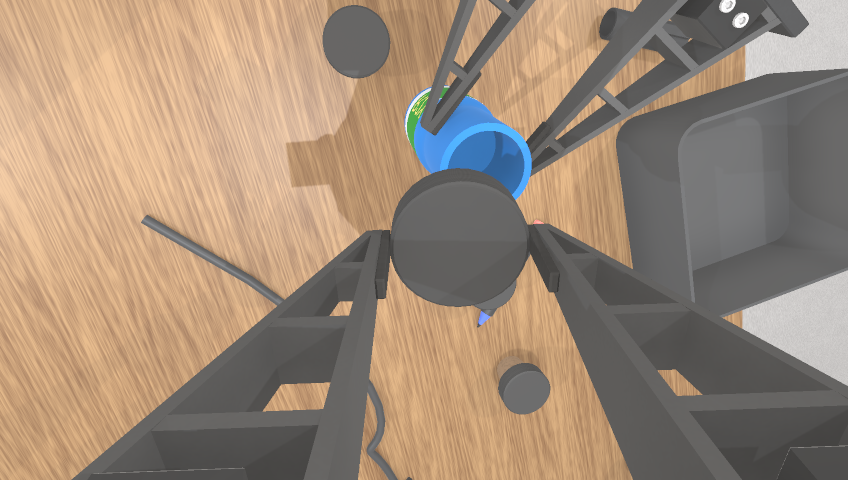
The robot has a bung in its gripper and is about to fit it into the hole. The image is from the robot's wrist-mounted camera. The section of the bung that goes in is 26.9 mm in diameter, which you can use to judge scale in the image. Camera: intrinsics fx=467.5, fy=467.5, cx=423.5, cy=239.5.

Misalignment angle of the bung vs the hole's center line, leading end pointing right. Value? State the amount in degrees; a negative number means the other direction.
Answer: 8
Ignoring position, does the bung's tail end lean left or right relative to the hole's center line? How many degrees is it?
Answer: 8° left
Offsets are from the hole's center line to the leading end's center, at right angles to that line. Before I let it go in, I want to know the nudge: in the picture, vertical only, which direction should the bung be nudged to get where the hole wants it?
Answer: Up
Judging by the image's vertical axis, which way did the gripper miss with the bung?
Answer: Down
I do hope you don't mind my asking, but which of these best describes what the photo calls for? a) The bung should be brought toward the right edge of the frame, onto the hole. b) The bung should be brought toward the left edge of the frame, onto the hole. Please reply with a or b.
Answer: a
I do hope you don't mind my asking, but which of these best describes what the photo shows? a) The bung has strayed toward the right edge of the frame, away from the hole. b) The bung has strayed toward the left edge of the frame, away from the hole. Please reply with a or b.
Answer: b
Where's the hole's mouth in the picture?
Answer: (486, 170)
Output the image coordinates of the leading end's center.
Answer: (451, 201)
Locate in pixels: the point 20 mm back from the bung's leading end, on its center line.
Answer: (455, 225)
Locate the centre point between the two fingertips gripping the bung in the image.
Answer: (457, 235)
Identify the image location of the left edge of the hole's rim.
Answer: (447, 172)
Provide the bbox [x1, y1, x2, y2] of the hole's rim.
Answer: [447, 130, 524, 207]
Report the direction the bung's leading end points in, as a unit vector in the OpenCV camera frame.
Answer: [-0.01, -0.43, 0.90]
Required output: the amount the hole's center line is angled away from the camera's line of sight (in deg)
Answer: 23
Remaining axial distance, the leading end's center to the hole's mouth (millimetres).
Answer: 8.3 mm
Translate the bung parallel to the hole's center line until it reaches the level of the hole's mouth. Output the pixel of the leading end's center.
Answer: (446, 193)
